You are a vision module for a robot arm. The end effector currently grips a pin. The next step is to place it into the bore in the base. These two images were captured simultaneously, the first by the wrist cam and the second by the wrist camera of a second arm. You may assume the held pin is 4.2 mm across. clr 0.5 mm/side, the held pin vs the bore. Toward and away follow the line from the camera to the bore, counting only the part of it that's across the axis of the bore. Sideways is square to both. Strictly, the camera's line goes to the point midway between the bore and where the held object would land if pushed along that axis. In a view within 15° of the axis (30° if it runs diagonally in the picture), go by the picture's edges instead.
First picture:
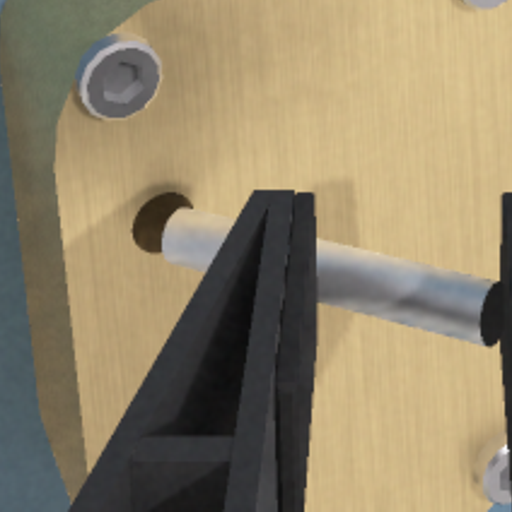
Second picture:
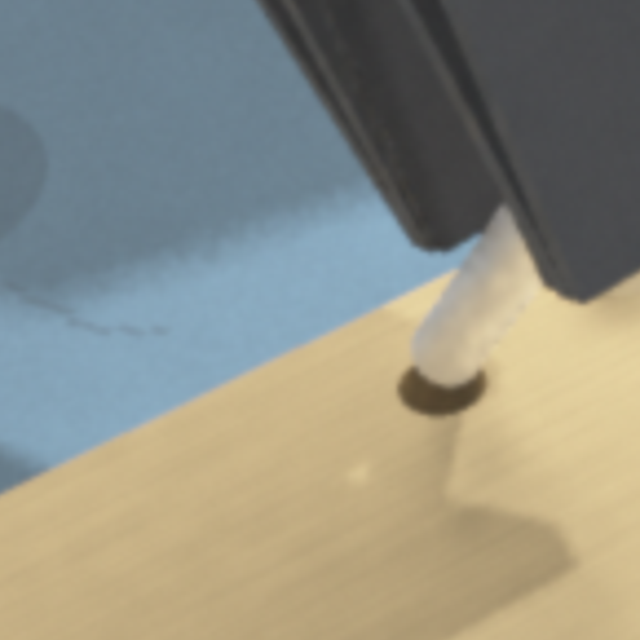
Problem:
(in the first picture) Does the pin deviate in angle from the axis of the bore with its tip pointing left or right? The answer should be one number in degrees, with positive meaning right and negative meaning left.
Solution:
-32

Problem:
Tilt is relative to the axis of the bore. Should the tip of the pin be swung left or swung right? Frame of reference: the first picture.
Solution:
It should be swung right.

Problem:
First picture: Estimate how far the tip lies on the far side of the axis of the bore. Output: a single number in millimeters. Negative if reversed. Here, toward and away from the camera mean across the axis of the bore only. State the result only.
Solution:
-0.2
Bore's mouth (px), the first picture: [163, 222]
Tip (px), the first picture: [179, 235]
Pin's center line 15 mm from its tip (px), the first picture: [336, 274]
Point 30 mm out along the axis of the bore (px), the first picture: [310, 474]
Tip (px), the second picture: [446, 351]
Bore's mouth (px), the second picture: [442, 385]
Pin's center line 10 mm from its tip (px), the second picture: [496, 281]
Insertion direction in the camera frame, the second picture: [0.10, 0.75, 0.65]
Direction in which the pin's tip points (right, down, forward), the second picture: [-0.28, 0.39, 0.88]
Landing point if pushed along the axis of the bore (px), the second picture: [451, 386]
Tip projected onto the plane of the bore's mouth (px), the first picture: [168, 217]

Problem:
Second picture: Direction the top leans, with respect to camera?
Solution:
Toward the camera.

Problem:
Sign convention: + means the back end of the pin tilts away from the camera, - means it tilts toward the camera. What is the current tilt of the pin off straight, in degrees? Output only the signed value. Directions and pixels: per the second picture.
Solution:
-28
